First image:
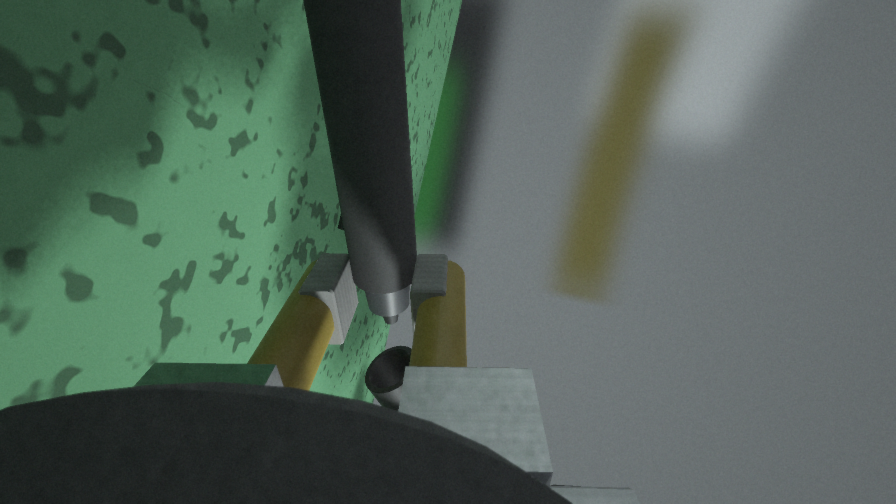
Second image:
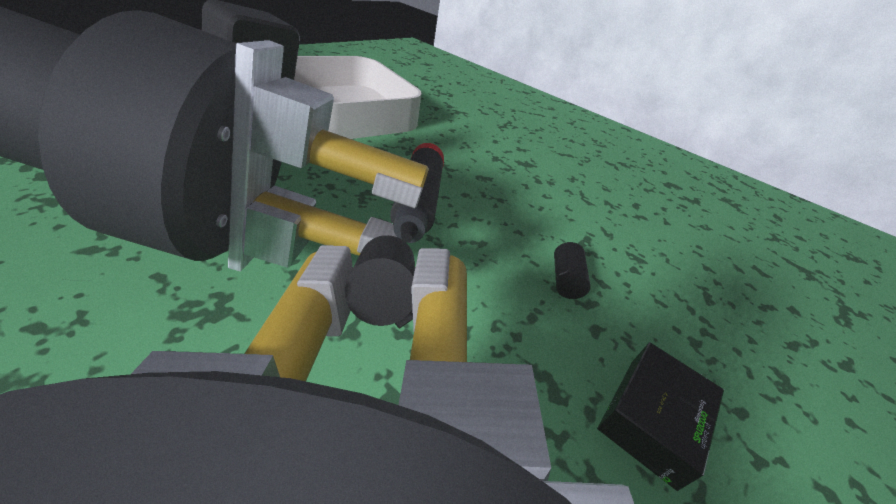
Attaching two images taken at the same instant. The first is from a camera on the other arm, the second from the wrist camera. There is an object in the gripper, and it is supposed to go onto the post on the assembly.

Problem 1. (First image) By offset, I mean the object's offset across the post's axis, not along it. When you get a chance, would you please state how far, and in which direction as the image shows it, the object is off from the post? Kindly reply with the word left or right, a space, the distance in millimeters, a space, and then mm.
left 2.2 mm

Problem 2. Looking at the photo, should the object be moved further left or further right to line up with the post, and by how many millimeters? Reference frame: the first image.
Further right, 2.2 mm

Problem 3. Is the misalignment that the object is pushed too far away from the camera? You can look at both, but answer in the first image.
No

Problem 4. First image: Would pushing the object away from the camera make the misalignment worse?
No

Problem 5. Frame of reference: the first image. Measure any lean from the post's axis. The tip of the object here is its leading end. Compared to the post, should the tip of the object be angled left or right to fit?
Right.

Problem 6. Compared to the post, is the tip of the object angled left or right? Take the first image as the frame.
Left.
